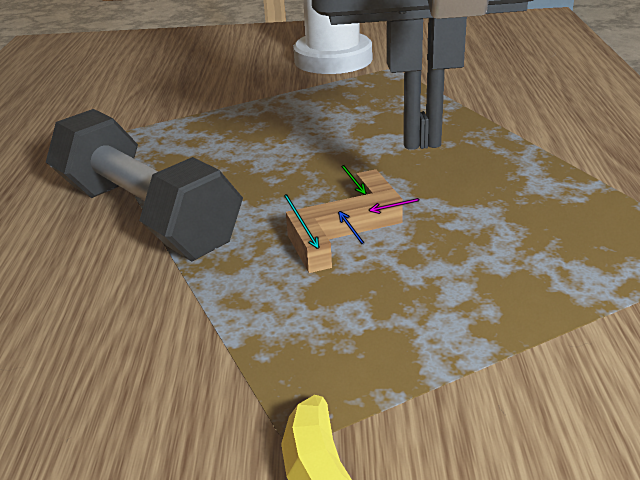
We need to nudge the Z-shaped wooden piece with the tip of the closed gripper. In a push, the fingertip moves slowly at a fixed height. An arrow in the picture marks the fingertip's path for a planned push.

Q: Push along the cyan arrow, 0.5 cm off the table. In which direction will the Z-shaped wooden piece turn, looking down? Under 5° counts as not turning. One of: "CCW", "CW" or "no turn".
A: CCW
